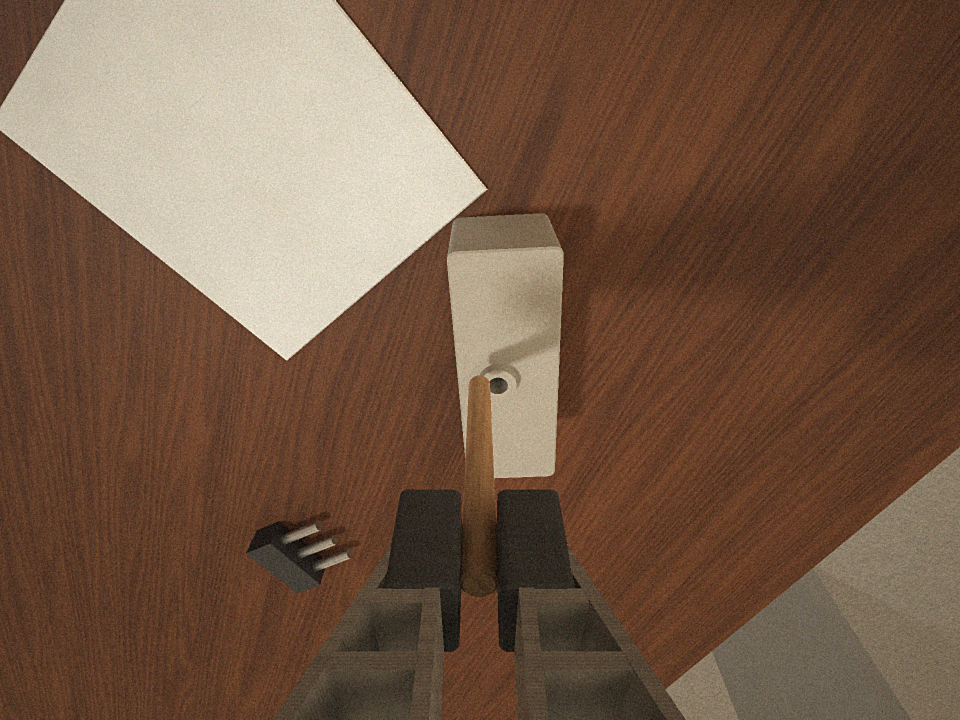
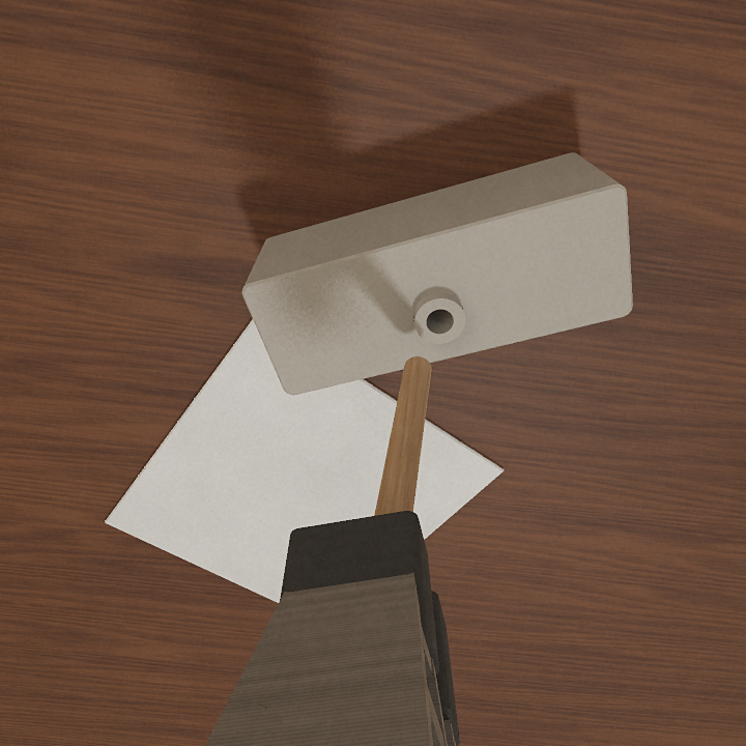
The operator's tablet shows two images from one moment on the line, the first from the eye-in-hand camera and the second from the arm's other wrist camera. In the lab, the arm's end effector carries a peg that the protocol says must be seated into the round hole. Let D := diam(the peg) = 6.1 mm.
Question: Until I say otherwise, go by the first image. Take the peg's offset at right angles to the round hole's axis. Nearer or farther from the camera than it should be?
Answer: nearer

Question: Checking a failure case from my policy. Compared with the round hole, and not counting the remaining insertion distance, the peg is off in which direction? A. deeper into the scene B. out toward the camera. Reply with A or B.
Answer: B

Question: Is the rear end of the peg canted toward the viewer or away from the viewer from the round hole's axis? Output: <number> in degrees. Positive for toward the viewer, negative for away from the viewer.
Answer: +9

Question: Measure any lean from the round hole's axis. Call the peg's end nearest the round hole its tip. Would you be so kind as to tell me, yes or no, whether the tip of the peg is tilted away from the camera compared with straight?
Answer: Yes

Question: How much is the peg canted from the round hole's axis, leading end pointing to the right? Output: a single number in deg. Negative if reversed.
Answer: 0
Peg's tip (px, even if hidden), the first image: (479, 384)
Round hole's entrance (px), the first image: (497, 386)
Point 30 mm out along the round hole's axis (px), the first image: (501, 454)
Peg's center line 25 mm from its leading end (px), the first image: (479, 431)
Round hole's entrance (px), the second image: (439, 321)
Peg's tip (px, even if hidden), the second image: (418, 366)
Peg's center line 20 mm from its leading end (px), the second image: (408, 422)
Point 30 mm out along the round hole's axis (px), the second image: (455, 394)
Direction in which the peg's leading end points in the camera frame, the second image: [0.15, -0.55, 0.82]
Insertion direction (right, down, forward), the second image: [0.00, -0.53, 0.85]
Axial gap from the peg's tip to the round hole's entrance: 0.0083 m
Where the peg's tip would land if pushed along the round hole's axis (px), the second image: (415, 348)
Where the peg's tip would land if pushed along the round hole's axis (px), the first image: (479, 367)

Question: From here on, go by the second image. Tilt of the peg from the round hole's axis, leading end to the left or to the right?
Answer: Right
